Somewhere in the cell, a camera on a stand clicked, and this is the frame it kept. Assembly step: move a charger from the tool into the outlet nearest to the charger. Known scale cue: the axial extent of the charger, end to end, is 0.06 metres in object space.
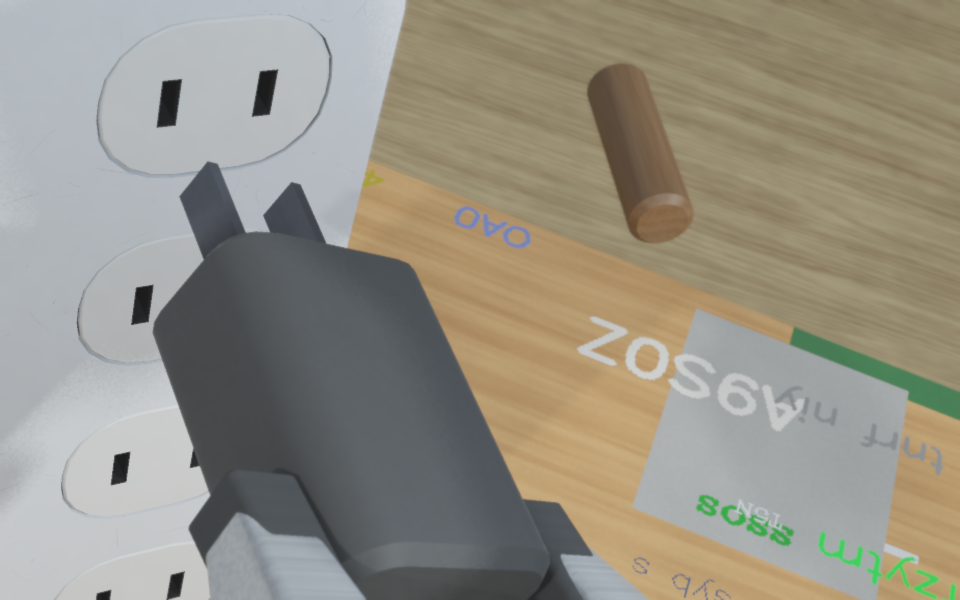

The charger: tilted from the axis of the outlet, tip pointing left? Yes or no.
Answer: No

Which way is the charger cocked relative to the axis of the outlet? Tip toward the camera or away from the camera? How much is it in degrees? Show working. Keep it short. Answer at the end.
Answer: Tip at [240, 187]
50 mm back along its center line: [383, 534]
If it were straight, that would be at [411, 500]
The difference has a component of 18.6 px away from the camera
At about 4.85 px/mm, that's 18.6 / 4.85 = 3.8 mm
Its tail end leans asin(3.8 / 50) = 4° that way, so its tip points toward the camera
=> Toward, 4 deg

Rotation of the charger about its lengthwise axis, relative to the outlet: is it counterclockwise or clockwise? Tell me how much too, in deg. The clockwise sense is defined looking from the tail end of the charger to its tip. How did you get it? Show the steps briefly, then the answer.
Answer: Across its tip, its midline runs from [225, 204] to [254, 170]
Matched to the outlet, that would run from [235, 205] to [244, 170]
So it's rolled about 24° clockwise
=> Clockwise, 24 deg

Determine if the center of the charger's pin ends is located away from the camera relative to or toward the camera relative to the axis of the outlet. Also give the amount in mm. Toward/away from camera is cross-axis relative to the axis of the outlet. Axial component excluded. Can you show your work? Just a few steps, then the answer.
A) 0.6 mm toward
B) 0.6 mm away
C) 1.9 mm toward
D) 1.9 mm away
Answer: Tip at [240, 187], outlet at [217, 98]
Gap along the axis ≈ 13.4 mm
Pushed straight in, it lands at [202, 119]
Its miss has a component of 10.9 px away from the camera
Scale that way ≈ 5.8 px/mm
Offset = 10.9 / 5.8 = 1.9 mm
=> D

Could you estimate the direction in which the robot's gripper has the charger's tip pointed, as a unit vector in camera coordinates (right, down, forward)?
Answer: [-0.38, -0.77, 0.52]

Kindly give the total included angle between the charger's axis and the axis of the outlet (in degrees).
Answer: 7 deg
